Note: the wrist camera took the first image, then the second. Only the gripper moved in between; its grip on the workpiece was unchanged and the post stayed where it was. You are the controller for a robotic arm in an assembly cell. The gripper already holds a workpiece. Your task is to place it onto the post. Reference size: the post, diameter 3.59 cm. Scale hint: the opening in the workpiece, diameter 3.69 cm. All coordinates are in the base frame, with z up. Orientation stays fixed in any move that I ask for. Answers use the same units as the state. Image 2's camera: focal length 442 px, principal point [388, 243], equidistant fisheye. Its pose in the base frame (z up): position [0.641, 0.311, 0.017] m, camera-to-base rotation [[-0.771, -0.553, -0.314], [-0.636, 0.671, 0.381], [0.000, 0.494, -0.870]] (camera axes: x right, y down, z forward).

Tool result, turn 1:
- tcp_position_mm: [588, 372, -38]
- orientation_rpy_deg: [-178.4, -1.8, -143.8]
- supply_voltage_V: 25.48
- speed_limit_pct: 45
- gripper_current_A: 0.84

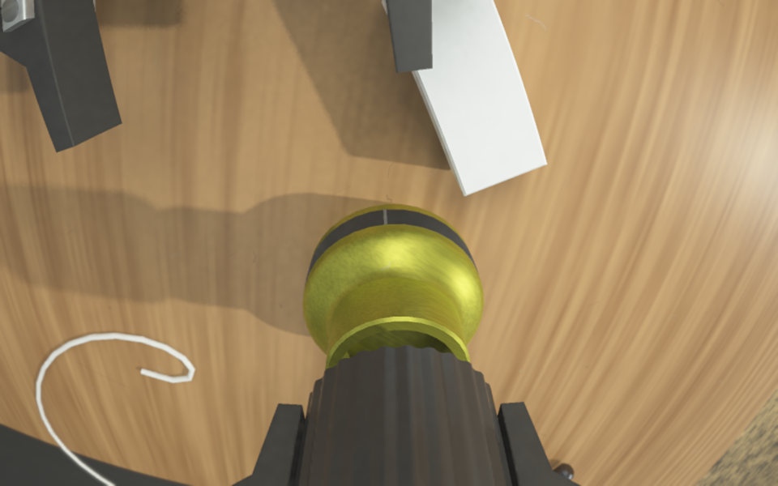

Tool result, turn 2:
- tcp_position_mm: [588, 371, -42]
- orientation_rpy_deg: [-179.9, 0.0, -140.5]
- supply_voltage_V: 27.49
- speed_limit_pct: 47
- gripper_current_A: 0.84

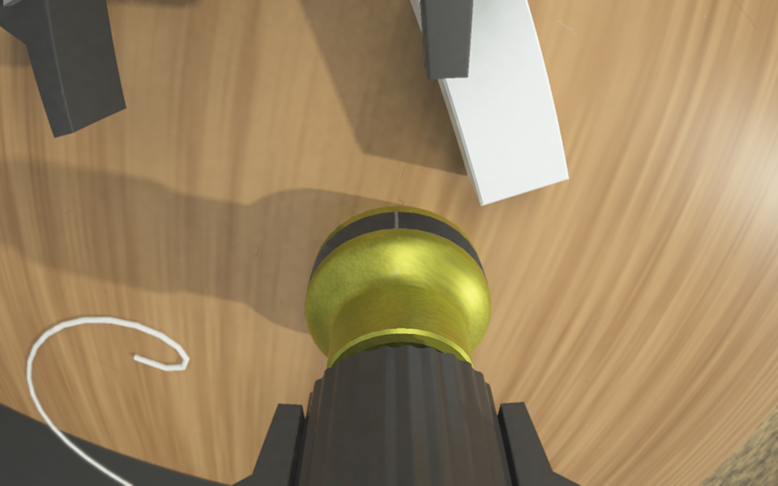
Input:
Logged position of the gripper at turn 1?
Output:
[588, 372, -38]
